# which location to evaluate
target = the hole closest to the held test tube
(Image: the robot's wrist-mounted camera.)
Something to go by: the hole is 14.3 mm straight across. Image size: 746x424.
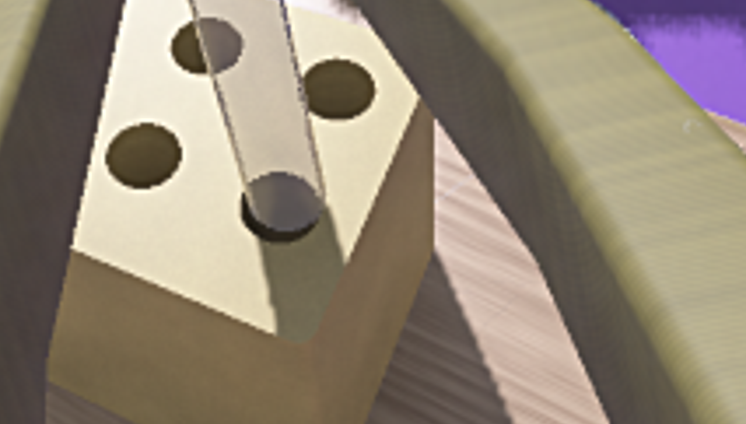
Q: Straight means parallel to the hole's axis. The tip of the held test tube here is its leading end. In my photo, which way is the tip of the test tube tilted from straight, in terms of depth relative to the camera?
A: Away from the camera
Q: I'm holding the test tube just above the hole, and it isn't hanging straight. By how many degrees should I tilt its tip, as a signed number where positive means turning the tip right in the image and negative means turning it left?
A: -4°
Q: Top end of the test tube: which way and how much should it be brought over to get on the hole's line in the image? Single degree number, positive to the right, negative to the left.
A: 4°
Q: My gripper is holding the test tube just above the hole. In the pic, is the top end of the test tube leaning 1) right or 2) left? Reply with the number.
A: 2
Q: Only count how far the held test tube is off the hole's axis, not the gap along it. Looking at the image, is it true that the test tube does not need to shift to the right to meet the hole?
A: Yes
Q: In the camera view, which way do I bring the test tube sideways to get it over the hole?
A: To the left
